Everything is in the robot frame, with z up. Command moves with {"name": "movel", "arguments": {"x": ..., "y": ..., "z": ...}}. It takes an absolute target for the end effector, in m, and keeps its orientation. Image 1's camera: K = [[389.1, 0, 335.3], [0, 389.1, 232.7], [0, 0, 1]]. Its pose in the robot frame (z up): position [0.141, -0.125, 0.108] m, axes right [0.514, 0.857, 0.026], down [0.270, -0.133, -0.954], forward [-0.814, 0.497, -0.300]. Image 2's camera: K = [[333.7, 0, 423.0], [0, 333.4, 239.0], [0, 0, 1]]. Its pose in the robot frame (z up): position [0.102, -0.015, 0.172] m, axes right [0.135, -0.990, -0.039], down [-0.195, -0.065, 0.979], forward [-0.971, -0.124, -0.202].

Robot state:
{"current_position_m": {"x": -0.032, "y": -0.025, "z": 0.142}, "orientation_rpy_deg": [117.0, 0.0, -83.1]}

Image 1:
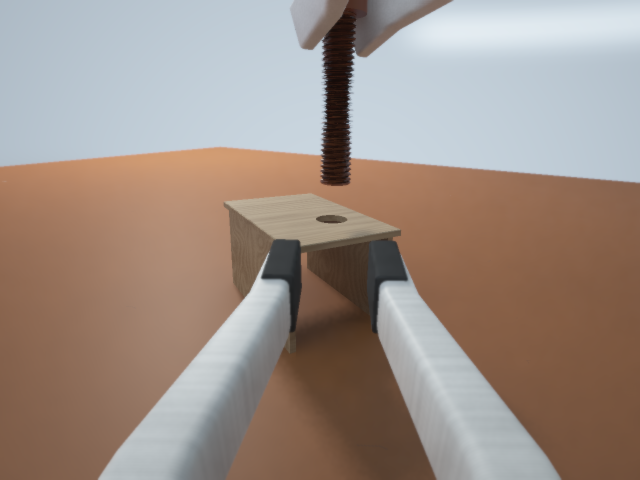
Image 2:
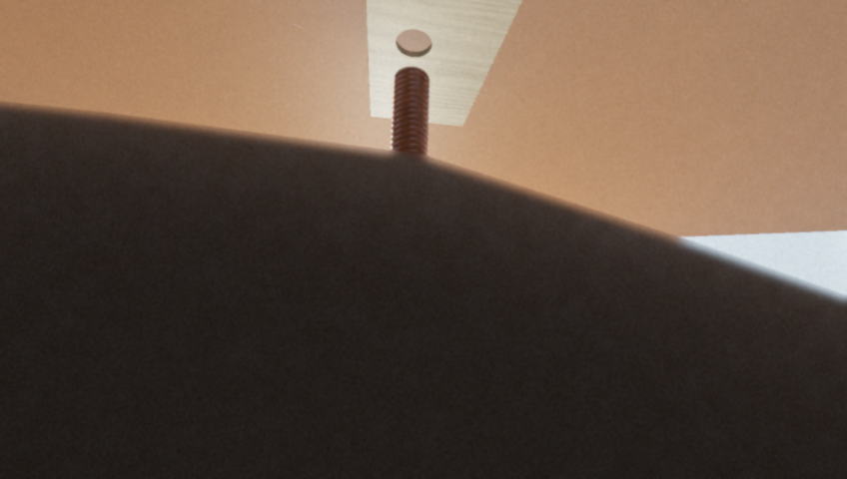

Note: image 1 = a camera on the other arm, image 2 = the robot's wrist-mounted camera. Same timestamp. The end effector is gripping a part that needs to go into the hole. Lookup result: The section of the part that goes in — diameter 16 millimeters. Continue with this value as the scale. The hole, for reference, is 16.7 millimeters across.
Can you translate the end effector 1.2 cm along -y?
{"name": "movel", "arguments": {"x": -0.032, "y": -0.037, "z": 0.142}}
